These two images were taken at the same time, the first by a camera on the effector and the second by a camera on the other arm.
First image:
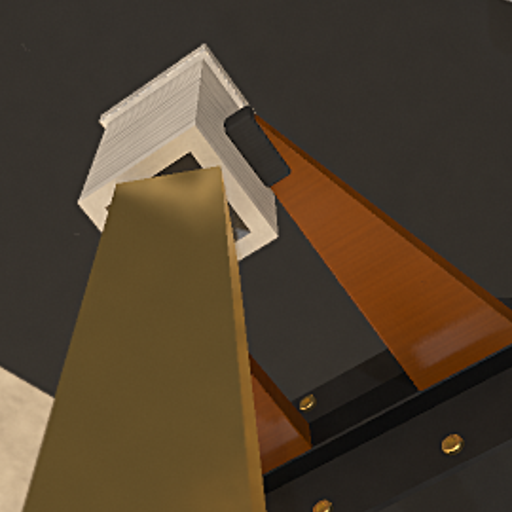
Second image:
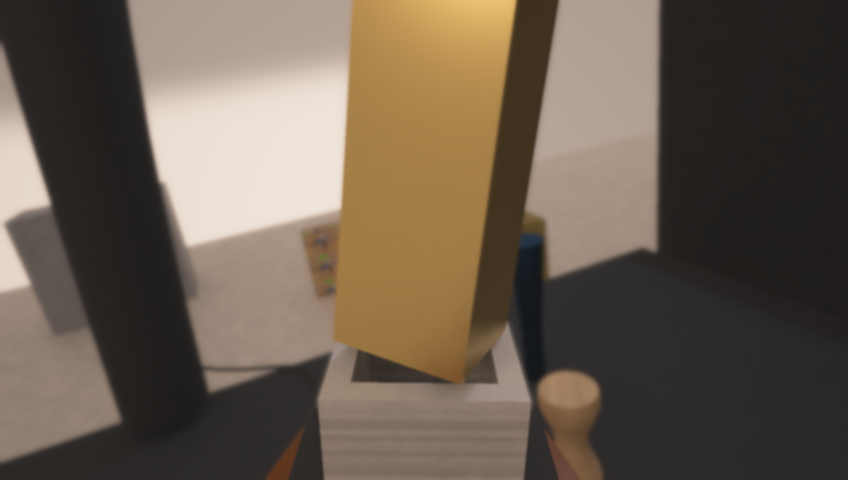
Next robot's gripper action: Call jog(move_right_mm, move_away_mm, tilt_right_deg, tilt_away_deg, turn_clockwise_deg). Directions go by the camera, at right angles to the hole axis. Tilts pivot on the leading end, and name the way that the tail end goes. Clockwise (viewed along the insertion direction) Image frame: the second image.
jog(0.0, 0.1, -5, -4, -25)
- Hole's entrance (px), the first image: [178, 220]
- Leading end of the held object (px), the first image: [178, 224]
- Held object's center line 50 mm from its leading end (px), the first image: [171, 333]
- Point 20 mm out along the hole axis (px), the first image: [171, 266]
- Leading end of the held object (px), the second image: [424, 333]
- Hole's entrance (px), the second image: [424, 342]
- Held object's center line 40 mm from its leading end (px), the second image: [454, 70]
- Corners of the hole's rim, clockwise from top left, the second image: [367, 310], [483, 311], [498, 383], [350, 382]
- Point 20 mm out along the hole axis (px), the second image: [425, 225]
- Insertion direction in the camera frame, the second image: [-0.01, 0.94, 0.35]
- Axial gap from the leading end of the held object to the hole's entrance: 2 mm
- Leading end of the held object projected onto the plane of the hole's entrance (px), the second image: [424, 343]
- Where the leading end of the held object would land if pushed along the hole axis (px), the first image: [178, 220]
